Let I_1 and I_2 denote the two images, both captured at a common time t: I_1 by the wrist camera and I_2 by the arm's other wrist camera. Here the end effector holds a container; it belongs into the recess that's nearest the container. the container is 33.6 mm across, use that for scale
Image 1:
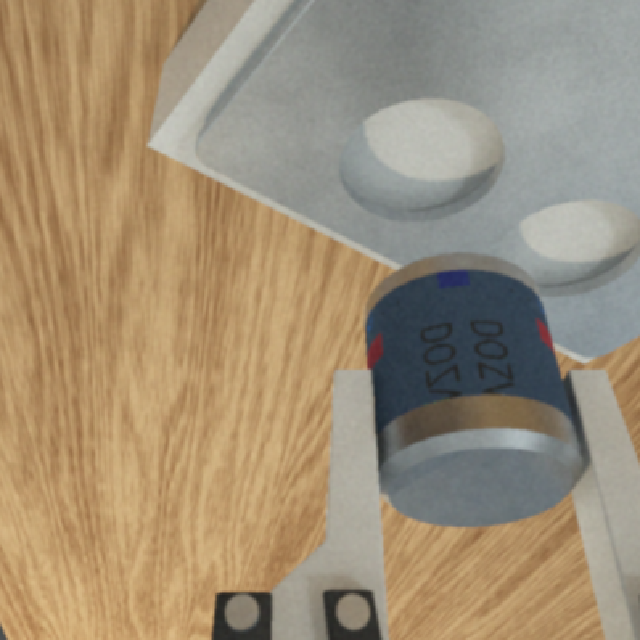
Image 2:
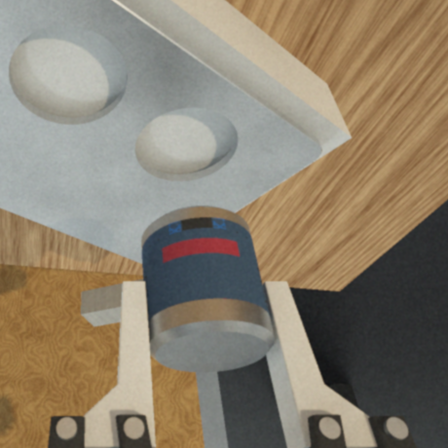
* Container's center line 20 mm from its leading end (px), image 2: (202, 291)

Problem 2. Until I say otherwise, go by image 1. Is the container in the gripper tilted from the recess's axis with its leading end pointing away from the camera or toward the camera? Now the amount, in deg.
0°

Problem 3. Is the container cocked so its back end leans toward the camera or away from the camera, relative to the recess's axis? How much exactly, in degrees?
0°
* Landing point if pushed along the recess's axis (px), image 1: (428, 167)
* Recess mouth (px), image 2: (185, 147)

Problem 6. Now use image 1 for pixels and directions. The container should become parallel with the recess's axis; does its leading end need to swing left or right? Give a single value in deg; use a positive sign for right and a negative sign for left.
0

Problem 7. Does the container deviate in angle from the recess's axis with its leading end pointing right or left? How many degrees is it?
0°
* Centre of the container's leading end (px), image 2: (194, 234)

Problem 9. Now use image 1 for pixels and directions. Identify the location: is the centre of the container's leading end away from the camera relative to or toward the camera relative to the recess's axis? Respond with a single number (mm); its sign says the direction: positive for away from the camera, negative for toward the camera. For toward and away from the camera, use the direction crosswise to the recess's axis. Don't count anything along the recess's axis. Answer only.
1.0
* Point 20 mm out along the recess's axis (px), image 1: (431, 229)
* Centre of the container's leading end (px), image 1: (449, 302)
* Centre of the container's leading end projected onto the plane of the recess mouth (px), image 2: (181, 146)
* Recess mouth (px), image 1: (421, 165)
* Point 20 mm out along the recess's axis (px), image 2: (192, 189)
